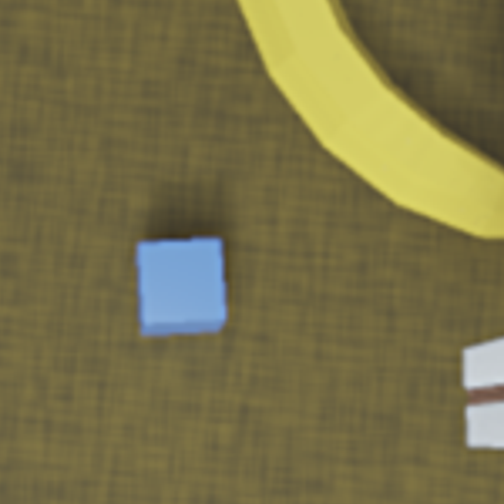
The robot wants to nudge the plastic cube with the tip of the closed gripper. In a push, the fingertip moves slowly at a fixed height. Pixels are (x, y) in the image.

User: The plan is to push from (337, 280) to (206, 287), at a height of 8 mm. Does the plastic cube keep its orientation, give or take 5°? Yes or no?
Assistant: Yes
